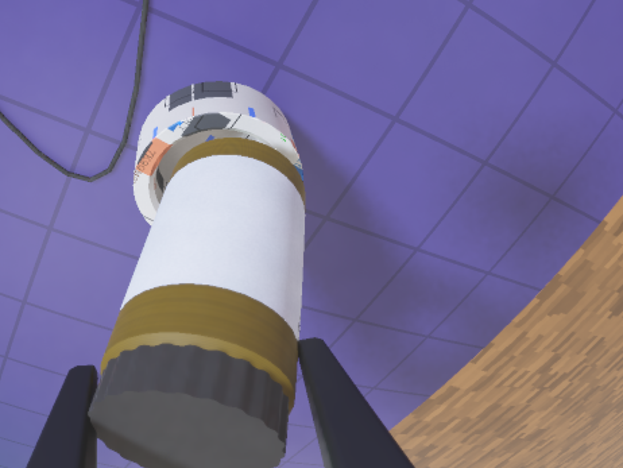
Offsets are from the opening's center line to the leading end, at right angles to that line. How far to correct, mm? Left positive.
6.4 mm
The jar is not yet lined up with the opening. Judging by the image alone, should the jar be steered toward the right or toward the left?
Toward the left
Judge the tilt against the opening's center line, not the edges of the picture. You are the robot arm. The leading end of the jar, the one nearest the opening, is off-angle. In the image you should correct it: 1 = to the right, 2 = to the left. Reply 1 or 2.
2
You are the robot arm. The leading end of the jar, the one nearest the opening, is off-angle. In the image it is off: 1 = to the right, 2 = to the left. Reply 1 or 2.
1
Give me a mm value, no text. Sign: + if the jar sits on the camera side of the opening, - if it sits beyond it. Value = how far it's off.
6.4
